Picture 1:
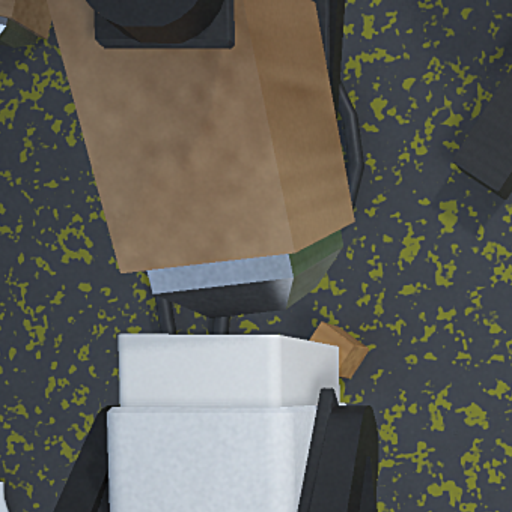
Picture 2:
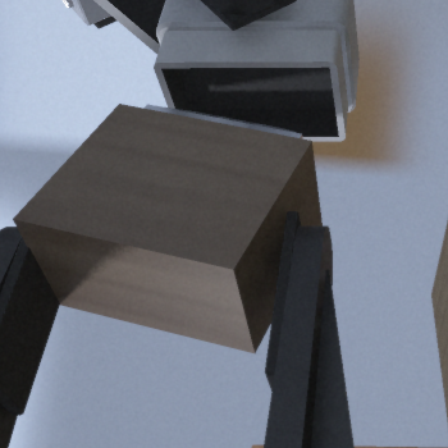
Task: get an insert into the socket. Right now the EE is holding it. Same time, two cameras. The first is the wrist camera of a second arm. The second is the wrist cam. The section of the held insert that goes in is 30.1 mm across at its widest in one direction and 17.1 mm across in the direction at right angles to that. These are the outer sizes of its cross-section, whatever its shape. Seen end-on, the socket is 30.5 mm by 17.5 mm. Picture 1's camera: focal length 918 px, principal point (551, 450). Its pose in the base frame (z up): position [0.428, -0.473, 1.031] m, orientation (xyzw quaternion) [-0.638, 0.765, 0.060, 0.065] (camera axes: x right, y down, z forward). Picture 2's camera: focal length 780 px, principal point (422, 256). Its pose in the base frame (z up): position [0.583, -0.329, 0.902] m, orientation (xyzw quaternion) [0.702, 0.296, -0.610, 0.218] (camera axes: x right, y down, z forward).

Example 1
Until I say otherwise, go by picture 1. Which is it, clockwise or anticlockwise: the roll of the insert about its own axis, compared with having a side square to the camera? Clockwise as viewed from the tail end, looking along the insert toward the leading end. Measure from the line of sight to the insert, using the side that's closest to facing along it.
Clockwise
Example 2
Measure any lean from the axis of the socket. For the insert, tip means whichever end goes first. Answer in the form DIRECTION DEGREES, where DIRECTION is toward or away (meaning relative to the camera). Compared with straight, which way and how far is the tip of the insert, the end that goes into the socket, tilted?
away 13
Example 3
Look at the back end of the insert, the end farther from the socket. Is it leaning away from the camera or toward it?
Toward it
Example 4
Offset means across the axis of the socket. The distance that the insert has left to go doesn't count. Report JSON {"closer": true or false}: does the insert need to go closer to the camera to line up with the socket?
{"closer": false}
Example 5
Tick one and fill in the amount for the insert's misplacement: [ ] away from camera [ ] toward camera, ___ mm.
Toward camera, 3.5 mm
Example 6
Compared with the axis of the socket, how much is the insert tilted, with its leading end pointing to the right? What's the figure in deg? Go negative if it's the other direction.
11
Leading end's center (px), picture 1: (266, 301)
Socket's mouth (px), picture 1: (241, 341)
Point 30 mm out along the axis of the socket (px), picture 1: (237, 123)
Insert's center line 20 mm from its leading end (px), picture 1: (233, 150)
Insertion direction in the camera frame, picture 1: [0.00, 1.00, 0.07]
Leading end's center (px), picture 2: (242, 140)
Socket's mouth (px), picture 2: (254, 104)
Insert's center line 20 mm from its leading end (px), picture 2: (192, 210)
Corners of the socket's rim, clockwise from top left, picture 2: (160, 68), (329, 67), (339, 136), (185, 137)
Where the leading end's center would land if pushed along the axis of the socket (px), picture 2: (246, 120)
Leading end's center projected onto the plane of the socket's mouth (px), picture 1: (267, 340)
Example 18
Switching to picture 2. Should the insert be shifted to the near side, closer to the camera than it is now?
Yes
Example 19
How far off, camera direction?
4.8 mm too far from the camera.
